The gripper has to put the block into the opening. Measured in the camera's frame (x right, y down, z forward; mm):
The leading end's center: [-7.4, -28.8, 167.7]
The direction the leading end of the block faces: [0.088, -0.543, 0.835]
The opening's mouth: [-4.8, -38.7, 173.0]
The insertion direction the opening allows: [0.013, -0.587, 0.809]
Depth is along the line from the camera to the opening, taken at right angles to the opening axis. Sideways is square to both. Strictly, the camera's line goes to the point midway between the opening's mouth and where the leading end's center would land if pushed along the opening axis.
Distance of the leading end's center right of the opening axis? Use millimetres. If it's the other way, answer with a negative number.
-1.9
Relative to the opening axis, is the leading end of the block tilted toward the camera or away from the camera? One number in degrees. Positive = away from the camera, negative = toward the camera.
2.5
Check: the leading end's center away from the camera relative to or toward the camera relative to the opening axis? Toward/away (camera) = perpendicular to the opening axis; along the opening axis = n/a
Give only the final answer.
away
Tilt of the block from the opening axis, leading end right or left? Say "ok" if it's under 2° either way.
right
